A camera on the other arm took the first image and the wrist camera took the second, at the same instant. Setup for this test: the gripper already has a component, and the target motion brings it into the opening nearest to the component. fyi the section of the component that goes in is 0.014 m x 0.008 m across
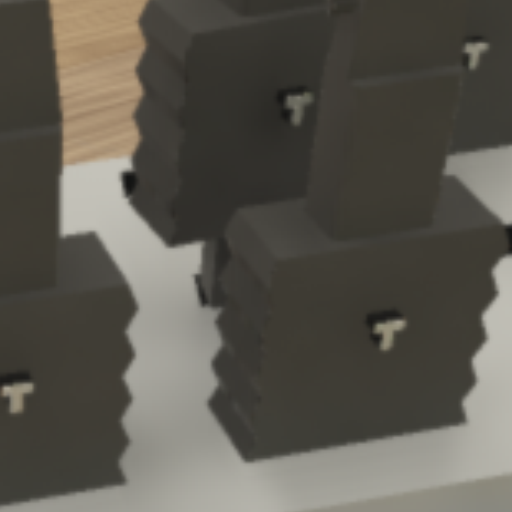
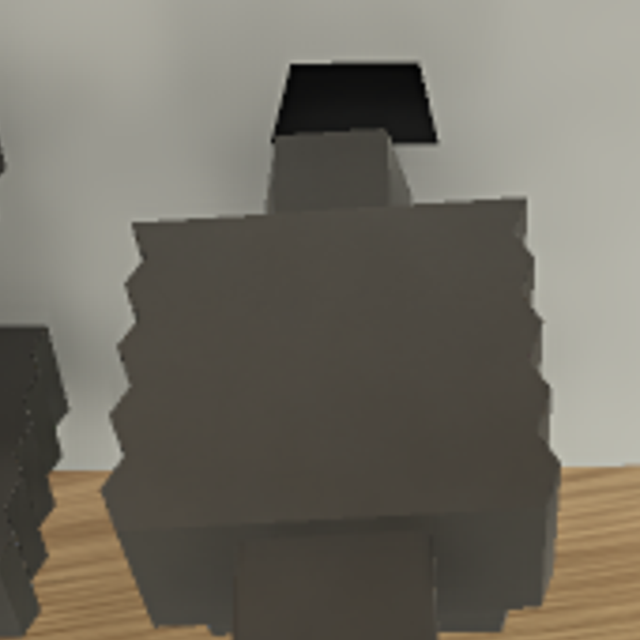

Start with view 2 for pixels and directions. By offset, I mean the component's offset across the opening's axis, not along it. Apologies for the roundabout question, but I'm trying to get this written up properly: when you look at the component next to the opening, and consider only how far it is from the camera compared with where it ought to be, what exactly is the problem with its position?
It's too far from the camera

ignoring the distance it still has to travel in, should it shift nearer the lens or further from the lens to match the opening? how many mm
nearer the lens, 5.0 mm

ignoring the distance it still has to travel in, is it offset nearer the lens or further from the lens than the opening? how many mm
further from the lens, 5.0 mm

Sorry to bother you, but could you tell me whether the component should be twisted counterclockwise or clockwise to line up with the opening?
Clockwise

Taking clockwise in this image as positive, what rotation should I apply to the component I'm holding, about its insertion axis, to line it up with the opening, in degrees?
+5°

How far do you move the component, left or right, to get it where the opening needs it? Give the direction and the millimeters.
2.0 mm right

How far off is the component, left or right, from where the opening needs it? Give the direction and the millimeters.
2.0 mm left

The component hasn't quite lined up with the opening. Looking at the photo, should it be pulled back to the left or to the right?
It should be pulled back to the right.
